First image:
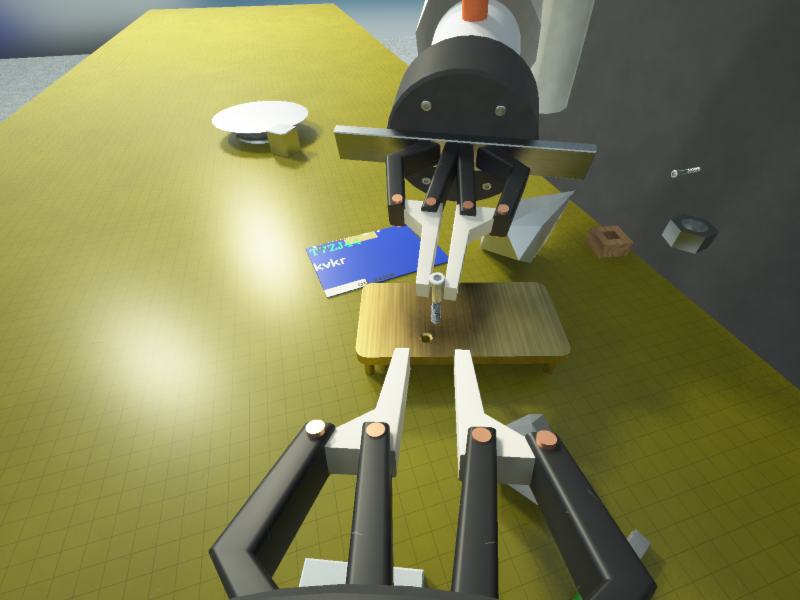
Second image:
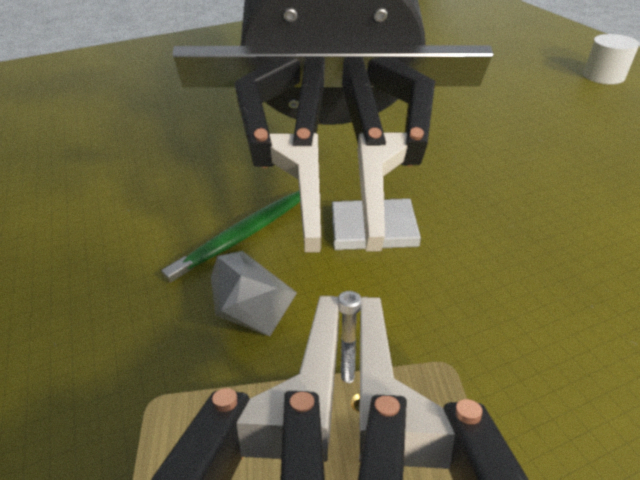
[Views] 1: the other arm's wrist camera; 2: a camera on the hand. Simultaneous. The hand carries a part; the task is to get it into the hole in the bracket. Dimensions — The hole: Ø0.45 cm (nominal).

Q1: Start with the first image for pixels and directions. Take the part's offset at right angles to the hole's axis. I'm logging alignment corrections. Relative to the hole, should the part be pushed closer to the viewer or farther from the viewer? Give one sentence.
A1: It should be pushed farther from the viewer.
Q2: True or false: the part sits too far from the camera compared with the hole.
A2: False
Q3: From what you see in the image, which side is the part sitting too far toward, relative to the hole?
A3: The right
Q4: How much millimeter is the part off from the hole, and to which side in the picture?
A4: 4 mm to the right
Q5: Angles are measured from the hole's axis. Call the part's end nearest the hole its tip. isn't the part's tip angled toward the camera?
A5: no
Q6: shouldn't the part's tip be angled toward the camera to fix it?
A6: yes
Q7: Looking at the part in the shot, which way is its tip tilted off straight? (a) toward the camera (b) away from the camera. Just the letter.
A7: b
